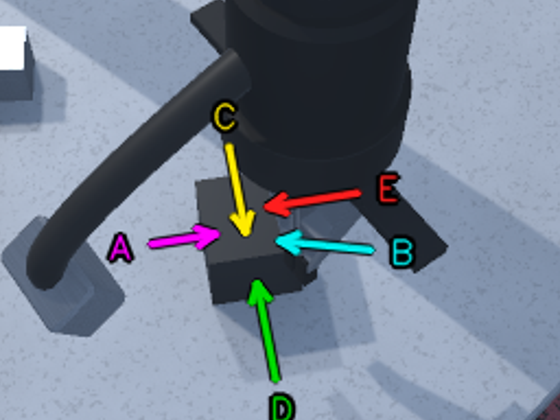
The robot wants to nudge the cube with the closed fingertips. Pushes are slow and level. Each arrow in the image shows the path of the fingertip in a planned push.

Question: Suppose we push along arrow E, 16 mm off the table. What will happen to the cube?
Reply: It slides, and turns counterclockwise by about 20° (seen from above).
